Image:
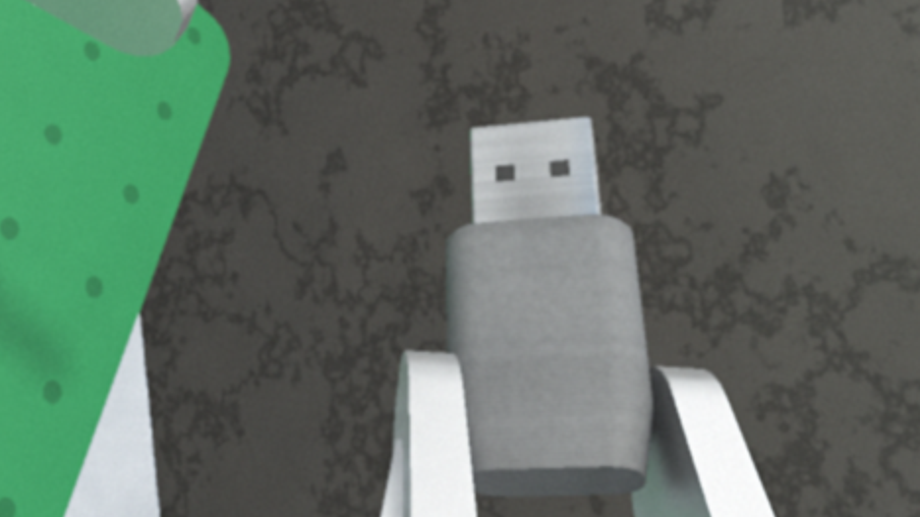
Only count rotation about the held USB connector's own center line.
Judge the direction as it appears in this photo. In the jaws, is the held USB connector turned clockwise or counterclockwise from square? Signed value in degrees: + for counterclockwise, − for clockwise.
17

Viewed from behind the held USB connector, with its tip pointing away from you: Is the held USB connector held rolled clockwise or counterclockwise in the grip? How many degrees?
counterclockwise, 17°

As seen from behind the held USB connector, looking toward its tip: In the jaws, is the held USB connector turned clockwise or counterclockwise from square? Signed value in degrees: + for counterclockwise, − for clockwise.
17
